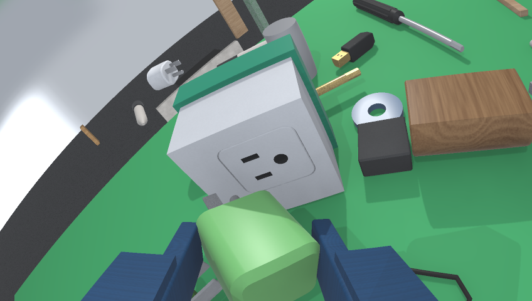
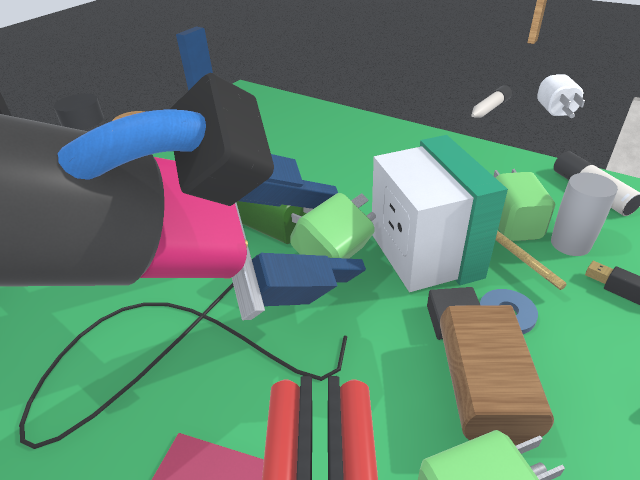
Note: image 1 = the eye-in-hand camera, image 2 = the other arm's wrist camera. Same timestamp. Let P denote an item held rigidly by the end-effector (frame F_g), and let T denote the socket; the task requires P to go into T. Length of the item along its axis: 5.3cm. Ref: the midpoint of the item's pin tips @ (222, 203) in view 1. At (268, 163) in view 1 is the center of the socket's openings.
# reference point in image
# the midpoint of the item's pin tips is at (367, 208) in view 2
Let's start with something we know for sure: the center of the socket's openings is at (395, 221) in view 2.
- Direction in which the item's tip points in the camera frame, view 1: [-0.48, -0.42, 0.77]
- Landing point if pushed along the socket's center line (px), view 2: (377, 206)
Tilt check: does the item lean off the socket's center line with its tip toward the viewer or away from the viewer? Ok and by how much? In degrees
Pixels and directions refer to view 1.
Away, 18°
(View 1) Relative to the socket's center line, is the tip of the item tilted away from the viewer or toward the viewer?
Away
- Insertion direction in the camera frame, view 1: [-0.04, -0.70, 0.71]
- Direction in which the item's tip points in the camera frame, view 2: [0.66, -0.48, 0.57]
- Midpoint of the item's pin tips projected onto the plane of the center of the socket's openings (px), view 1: (222, 191)
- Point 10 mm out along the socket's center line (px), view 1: (269, 182)
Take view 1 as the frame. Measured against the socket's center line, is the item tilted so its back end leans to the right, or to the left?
Right
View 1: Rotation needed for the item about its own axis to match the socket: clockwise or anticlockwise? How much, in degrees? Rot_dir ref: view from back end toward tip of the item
Anticlockwise, 26°
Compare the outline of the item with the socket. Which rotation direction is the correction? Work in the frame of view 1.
Counterclockwise
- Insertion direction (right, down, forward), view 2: [0.95, -0.23, 0.21]
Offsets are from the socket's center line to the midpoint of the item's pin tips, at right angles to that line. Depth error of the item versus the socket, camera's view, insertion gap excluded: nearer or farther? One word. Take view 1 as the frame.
farther
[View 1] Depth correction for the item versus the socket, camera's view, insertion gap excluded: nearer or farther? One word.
nearer
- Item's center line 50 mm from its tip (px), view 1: (278, 283)
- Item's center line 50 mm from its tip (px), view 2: (314, 247)
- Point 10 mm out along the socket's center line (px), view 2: (379, 225)
